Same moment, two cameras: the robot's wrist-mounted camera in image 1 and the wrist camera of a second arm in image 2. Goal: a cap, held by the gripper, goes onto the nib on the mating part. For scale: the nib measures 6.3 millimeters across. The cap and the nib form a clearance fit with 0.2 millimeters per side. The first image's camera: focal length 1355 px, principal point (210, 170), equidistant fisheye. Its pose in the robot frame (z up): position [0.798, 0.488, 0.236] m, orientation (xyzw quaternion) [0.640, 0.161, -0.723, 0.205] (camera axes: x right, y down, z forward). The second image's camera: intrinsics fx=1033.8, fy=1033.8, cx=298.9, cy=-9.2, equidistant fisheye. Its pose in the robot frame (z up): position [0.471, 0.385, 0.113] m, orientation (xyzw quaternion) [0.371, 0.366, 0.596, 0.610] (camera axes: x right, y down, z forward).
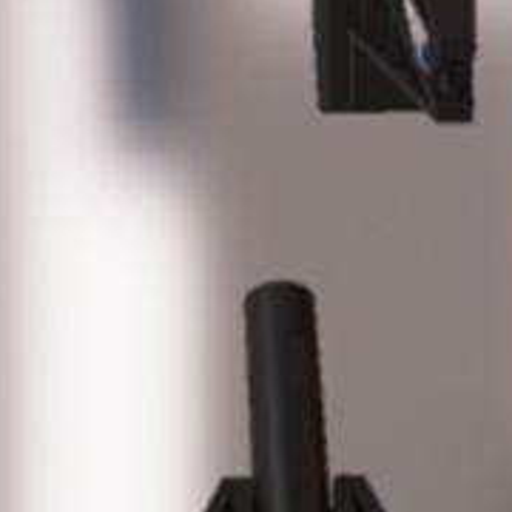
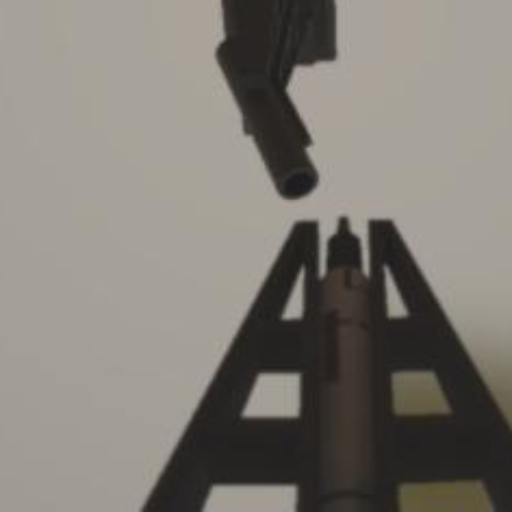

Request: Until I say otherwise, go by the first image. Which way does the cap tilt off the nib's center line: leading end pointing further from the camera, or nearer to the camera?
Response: nearer
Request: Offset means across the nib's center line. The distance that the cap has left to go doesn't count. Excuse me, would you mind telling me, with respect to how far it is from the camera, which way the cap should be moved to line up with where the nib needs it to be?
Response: Nearer the camera
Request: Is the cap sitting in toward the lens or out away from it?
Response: out
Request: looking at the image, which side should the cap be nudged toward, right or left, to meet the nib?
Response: right
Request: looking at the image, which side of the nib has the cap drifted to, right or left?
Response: left
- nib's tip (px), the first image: (451, 94)
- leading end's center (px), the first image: (279, 299)
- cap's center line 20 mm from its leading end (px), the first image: (287, 427)
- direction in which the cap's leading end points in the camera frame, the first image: [-0.02, -0.76, 0.65]
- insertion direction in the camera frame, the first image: [0.04, -0.50, 0.86]
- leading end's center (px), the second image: (298, 184)
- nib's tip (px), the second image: (343, 219)
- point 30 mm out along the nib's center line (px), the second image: (341, 112)
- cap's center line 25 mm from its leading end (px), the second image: (264, 115)
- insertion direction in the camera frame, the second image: [-0.02, 0.51, -0.86]
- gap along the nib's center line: 41.3 mm
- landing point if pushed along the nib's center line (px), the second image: (293, 328)
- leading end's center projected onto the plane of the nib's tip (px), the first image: (277, 151)
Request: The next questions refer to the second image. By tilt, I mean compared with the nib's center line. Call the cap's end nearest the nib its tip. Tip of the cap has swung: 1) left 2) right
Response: 2
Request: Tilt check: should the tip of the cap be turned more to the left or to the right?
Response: left
